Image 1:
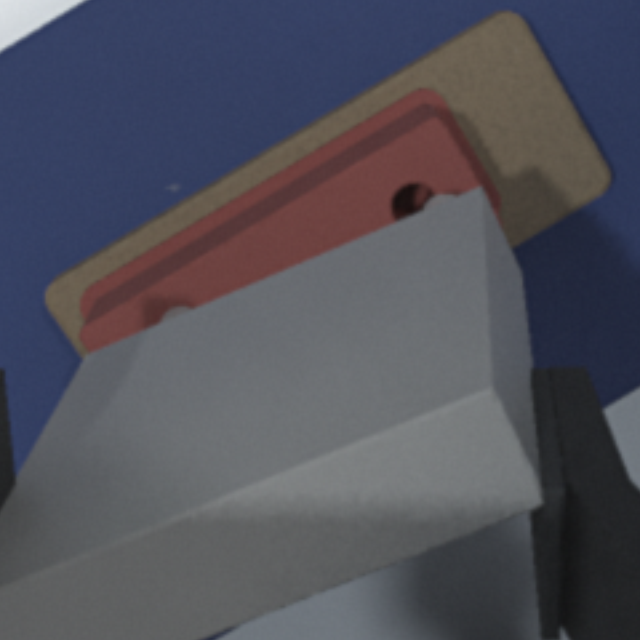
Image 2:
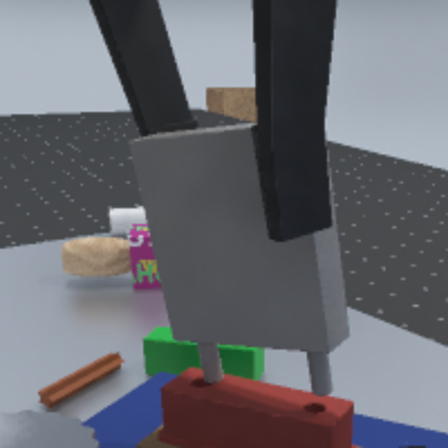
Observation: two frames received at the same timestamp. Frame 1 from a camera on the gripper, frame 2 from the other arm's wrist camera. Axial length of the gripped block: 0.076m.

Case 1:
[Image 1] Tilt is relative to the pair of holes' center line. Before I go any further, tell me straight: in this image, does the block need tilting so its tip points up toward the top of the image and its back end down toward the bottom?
No

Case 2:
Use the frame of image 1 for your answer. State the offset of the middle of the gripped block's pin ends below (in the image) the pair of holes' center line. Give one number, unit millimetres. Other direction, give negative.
-2.1

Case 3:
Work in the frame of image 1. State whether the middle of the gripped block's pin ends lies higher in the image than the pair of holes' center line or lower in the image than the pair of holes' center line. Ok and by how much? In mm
Higher, 2.1 mm

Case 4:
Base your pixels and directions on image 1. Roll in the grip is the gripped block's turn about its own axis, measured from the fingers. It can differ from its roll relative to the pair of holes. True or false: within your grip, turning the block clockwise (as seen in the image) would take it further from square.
False

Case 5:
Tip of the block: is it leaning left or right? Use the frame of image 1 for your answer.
Right.

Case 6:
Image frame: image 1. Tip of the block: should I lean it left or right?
Left.

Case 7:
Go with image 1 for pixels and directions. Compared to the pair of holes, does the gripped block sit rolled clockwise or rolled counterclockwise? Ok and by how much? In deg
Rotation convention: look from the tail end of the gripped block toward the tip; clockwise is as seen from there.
Clockwise, 6°

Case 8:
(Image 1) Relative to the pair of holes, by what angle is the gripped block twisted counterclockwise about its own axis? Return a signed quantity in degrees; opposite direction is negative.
-6
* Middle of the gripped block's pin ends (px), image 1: [313, 271]
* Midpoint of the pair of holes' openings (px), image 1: [292, 280]
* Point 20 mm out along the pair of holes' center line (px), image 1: [293, 318]
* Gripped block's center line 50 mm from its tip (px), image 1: [271, 432]
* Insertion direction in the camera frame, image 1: [-0.11, -0.21, 0.97]
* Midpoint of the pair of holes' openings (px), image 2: [255, 394]
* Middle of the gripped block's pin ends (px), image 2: [266, 386]
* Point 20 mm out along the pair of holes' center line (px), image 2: [254, 334]
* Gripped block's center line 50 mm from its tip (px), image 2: [238, 225]
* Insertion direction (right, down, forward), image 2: [-0.01, 0.90, 0.43]
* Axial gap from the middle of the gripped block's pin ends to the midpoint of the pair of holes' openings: 3.4 mm
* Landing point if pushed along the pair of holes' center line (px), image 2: [266, 396]
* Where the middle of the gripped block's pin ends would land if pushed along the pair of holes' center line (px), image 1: [312, 265]
